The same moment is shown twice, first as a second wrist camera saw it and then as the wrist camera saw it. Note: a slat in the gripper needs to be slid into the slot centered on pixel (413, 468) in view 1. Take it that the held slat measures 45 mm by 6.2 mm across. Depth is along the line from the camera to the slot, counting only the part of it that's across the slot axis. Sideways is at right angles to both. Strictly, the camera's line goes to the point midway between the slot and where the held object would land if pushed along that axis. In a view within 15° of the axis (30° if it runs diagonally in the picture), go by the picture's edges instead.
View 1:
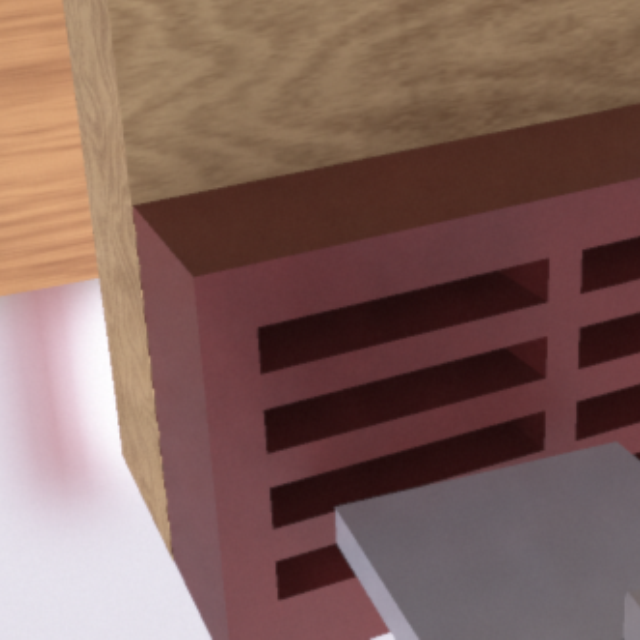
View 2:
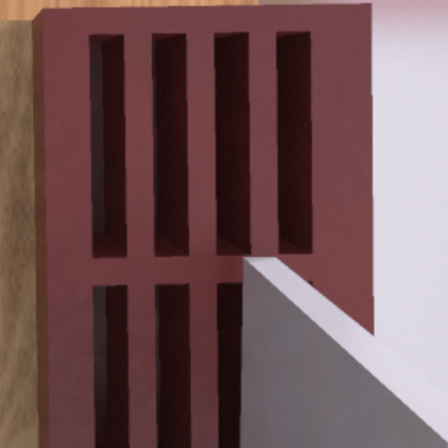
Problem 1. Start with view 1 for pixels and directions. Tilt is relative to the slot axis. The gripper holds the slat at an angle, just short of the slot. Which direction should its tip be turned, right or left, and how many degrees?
Left, 3 degrees

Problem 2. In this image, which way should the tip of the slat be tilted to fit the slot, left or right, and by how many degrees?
Left, 3 degrees

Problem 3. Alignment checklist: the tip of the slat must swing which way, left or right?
left

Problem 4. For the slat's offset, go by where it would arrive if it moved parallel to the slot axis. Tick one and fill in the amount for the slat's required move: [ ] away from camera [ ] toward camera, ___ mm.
Toward camera, 6.4 mm

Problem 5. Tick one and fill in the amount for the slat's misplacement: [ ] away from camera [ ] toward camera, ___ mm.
Away from camera, 6.4 mm

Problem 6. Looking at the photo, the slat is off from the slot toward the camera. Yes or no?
No

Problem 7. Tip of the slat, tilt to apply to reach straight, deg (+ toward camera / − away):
4°

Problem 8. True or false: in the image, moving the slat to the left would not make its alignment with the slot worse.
True
